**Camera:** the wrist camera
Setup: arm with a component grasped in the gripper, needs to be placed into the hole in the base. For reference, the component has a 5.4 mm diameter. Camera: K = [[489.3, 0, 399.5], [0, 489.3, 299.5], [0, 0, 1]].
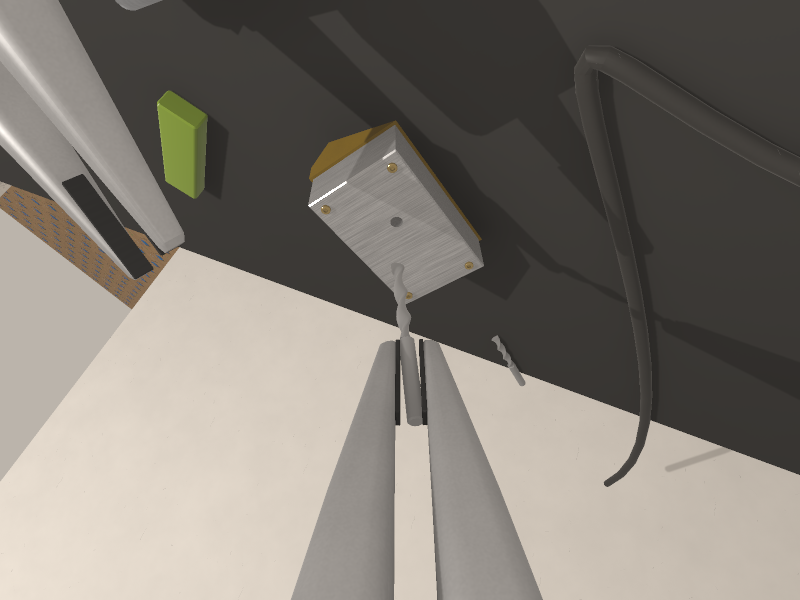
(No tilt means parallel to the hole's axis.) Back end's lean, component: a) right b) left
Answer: a
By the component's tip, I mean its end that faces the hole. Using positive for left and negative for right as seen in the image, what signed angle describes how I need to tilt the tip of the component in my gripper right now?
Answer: -3.6°
